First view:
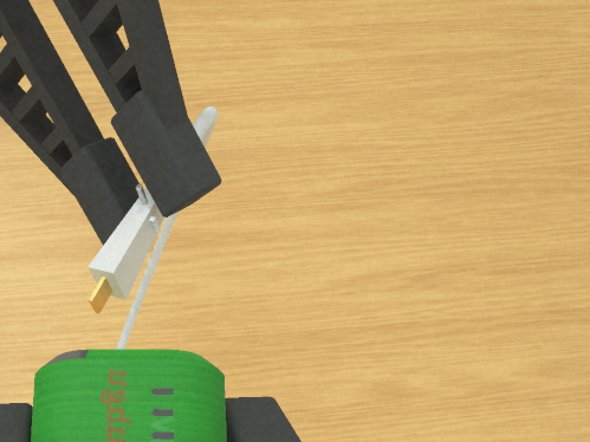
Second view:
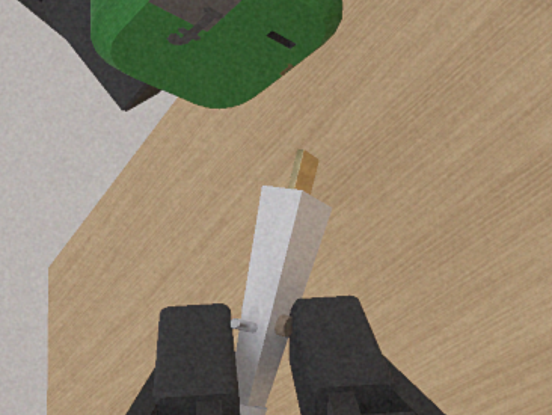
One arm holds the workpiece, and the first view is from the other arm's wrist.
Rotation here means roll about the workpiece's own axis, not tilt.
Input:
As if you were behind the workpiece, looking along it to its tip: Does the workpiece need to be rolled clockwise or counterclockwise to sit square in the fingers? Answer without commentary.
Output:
Clockwise

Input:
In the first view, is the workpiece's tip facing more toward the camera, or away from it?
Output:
Toward

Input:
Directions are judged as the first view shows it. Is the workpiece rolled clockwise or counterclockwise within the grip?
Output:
Clockwise
